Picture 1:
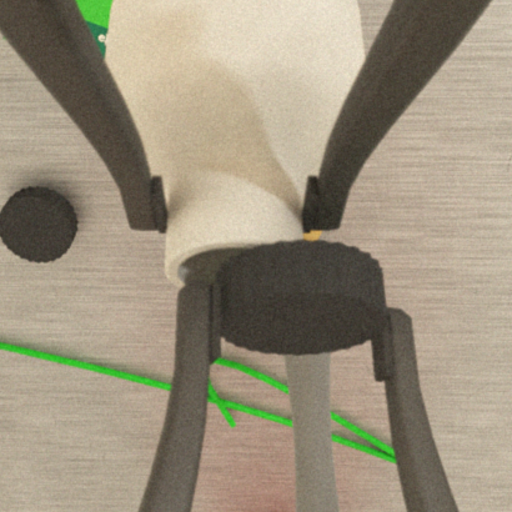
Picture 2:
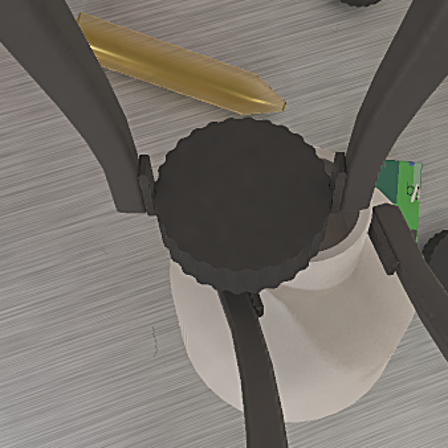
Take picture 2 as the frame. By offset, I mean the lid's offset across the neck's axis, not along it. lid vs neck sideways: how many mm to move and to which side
13.0 mm, right
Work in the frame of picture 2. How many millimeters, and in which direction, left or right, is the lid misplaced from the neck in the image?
13.0 mm, left
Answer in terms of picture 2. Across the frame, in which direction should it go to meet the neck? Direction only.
right
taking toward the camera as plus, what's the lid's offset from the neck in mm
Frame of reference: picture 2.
+5.0 mm
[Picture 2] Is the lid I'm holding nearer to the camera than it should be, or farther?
It's nearer than it should be.
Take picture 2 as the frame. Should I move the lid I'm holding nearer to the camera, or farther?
I should move it farther.
